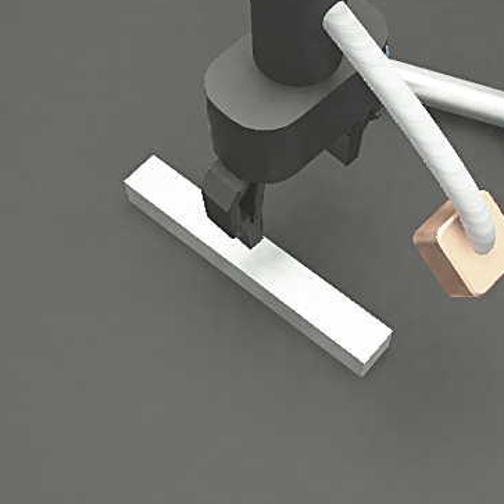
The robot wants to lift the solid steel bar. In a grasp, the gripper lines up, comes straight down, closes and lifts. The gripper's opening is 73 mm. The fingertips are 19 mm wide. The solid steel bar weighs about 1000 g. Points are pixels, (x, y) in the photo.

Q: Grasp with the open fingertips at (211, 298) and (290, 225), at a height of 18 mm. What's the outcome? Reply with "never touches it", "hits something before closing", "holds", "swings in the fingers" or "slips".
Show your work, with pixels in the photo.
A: Way in: clear.
The fingers overlap it by 6 mm from their tips.
Width at the pads: 28 mm
Once gripped, the pads press on it head-on.
Weight: about 1000 g
Center of mass: (253, 262), 1 mm horizontally from the middle of where it's gripped
The pads can hold that.
Answer: holds
